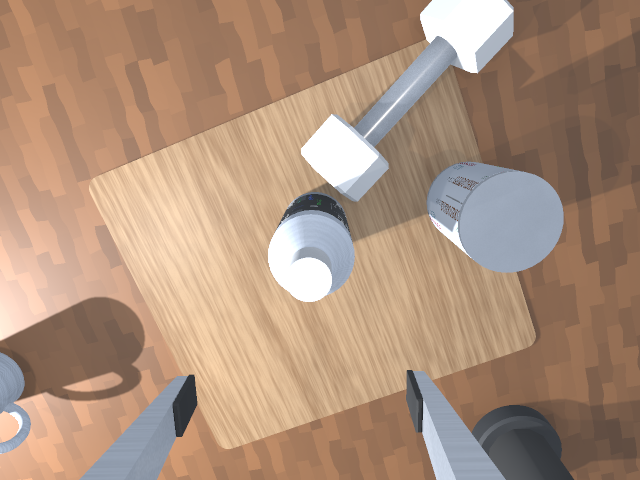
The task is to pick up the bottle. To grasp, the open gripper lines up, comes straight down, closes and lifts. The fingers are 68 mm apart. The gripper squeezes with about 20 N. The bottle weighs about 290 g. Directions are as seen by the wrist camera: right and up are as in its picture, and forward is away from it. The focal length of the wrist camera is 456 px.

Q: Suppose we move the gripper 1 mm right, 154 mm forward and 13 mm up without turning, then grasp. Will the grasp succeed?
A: No.
